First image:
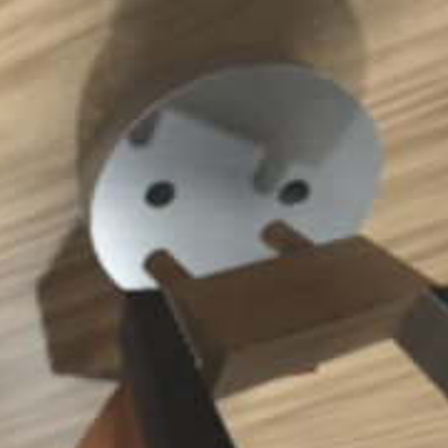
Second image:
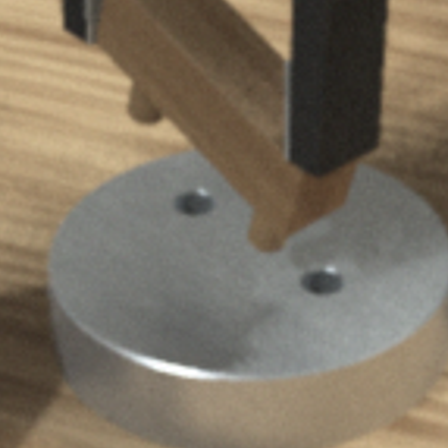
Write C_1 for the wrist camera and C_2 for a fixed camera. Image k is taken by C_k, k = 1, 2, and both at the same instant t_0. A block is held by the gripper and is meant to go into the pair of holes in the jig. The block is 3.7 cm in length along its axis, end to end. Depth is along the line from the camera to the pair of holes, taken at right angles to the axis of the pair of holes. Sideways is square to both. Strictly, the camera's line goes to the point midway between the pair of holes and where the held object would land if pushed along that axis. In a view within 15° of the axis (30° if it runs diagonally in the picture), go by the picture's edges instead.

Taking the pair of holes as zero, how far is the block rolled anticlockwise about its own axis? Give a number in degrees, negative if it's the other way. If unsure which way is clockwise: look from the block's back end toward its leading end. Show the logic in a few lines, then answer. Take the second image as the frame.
Across its leading end, its midline runs from [133, 99] to [278, 252]
Matched to the pair of holes, that would run from [132, 100] to [279, 251]
So it's rolled about 1° clockwise
=> -1
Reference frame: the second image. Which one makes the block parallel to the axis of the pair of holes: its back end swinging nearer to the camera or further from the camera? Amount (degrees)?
Further, 17°
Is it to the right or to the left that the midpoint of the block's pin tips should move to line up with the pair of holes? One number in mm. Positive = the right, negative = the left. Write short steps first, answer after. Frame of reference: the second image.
Leading end at [205, 174], pair of holes at [257, 241]
Gap along the axis ≈ 15.4 mm
Pushed straight in, it lands at [206, 237]
Its miss has a component of 51.2 px to the left
Scale that way ≈ 4.82 px/mm
Offset = 51.2 / 4.82 = 10.6 mm
=> 10.6
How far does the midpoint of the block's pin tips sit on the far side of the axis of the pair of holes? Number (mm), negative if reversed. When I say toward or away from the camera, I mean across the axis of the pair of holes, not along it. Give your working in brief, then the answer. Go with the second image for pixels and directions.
The second image: leading end at [205, 174], pair of holes at [257, 241]
The first image: leading end at [214, 244], pair of holes at [227, 194]
Let g be the gap along the axis, d the offset away from the second image's camera, and s the offset to the right in the second image
s ≈ -10.6 mm
In the second image it looks 13.6 mm out along the axis: 0.83 g + 0.56 d + 0.01 s = 13.6
In the first image it looks 8.9 mm out along the axis: 0.62 g - 0.78 d - 0.06 s = 8.9
Solving: g = 15.4 mm, d = 1.6 mm
=> 1.6
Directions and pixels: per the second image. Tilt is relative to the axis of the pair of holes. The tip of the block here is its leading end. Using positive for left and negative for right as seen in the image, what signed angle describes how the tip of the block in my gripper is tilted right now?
10°
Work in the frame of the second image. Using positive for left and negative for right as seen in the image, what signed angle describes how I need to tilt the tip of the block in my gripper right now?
-10°
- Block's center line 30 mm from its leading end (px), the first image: [304, 321]
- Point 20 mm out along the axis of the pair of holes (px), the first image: [259, 232]
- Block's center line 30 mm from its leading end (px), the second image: [230, 78]
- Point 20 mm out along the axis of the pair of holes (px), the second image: [257, 159]
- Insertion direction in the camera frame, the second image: [0.01, 0.79, 0.61]
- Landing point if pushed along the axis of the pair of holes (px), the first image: [194, 214]
